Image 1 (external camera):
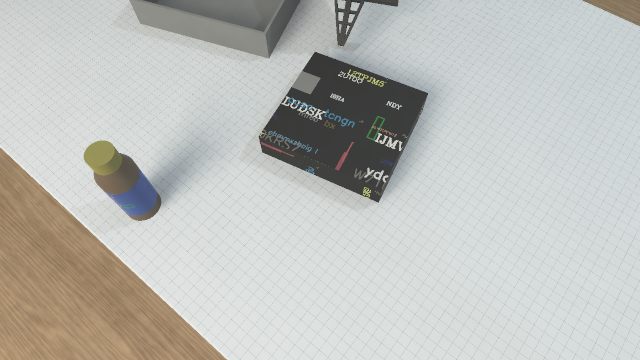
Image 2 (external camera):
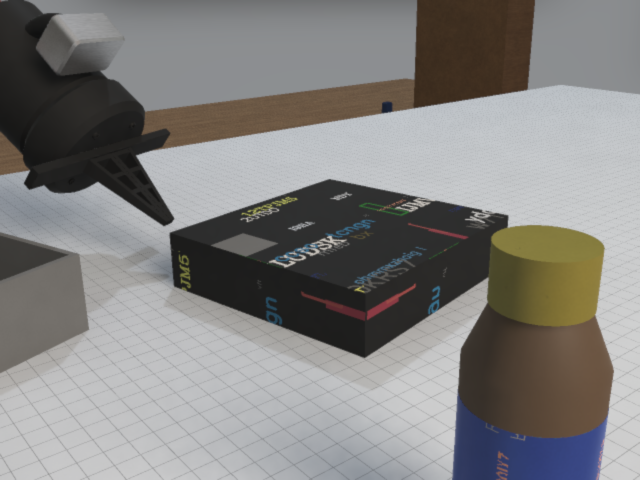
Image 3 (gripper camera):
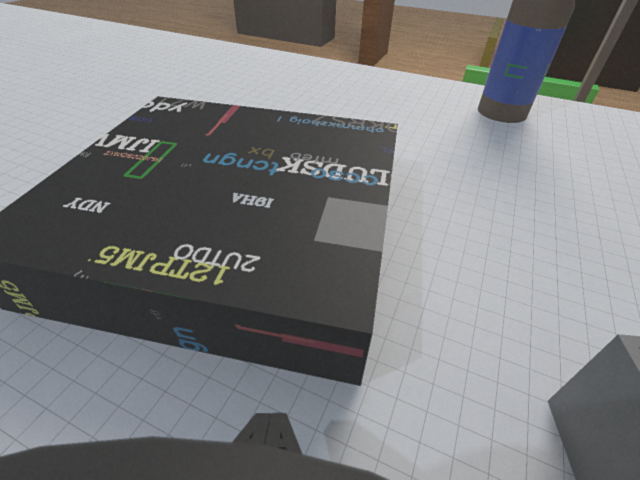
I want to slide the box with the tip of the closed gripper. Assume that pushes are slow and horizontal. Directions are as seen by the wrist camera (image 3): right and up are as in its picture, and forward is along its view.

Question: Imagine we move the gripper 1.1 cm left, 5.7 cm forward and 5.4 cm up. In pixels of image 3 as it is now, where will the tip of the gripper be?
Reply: (263, 224)

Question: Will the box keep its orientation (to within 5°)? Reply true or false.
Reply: false
